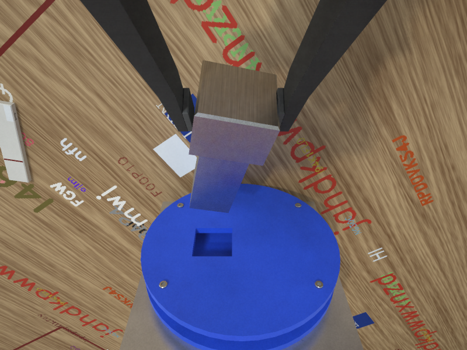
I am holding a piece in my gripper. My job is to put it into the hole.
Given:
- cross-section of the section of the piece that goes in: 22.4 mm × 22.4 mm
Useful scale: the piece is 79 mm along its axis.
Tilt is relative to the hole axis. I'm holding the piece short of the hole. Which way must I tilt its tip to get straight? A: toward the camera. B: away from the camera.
A
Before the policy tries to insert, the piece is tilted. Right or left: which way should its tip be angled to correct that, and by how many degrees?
Right, 10 degrees
